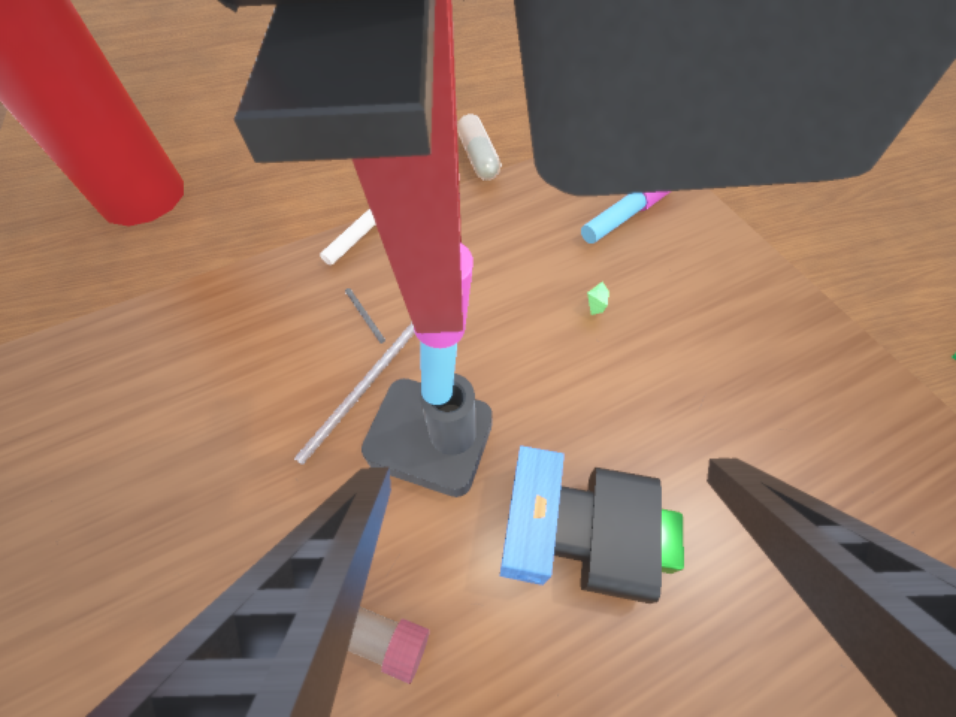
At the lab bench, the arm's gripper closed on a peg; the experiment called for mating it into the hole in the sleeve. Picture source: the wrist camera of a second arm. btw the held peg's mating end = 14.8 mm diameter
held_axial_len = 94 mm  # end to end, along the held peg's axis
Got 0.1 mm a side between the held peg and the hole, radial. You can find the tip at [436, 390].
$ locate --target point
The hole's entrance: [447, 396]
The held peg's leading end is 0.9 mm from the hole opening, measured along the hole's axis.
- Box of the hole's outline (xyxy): [431, 382, 463, 410]
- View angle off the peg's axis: 26°
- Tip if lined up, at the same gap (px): [447, 395]
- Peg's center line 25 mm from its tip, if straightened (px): [432, 365]
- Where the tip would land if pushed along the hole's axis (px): [437, 391]

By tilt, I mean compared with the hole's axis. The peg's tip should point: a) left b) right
b

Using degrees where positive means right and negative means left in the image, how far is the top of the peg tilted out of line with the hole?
5°

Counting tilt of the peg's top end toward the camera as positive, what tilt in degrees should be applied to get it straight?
-2°

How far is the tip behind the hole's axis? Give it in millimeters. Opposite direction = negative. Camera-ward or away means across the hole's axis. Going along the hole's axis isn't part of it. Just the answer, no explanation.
3.5

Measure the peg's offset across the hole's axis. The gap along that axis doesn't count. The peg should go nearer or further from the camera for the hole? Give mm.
Nearer, 3.5 mm.

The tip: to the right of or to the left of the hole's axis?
Left

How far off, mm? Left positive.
4.6 mm
